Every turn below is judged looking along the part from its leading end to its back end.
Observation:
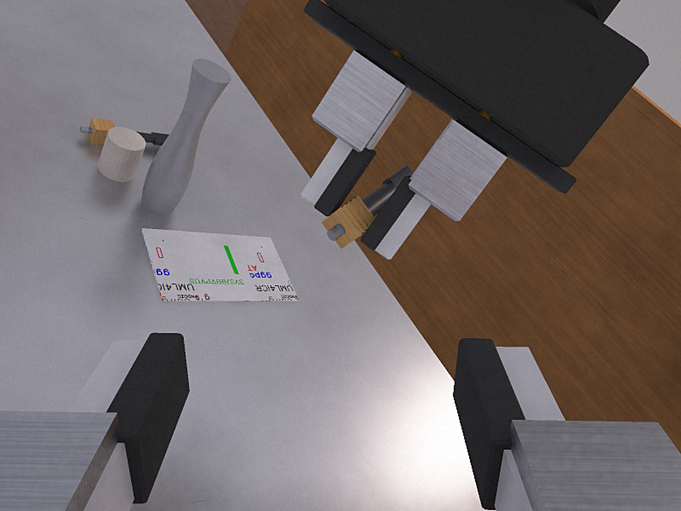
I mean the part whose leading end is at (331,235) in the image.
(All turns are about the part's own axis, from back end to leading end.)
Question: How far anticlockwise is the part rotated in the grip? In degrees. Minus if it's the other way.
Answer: -17
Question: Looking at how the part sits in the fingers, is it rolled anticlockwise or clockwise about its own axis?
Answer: Clockwise
